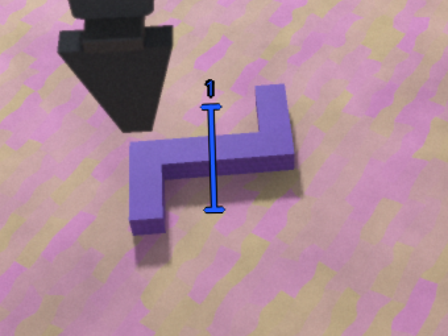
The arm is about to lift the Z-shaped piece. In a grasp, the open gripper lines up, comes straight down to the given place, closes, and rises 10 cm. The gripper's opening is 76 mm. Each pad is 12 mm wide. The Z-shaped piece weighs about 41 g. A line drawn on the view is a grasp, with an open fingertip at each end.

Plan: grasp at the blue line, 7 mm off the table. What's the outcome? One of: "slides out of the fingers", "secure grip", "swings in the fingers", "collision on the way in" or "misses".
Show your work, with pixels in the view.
Open fingertips: (210, 107) and (214, 209)
Way in: clear.
The fingers overlap it by 8 mm from their tips.
Width at the pads: 18 mm
Once gripped, the pads press on it head-on.
Weight: about 41 g
Center of mass: (212, 156), 0 mm horizontally from the middle of where it's gripped
The pads can hold that.
Answer: secure grip
